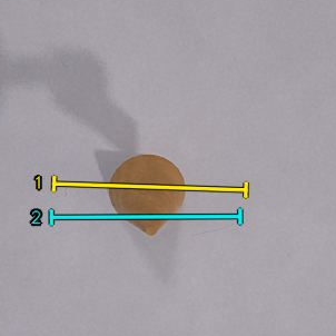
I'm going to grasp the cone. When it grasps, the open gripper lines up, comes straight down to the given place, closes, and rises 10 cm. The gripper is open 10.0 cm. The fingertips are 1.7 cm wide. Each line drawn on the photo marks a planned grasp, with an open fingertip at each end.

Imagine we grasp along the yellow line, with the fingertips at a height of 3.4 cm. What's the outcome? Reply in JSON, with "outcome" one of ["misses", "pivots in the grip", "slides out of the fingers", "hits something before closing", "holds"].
{"outcome": "slides out of the fingers"}
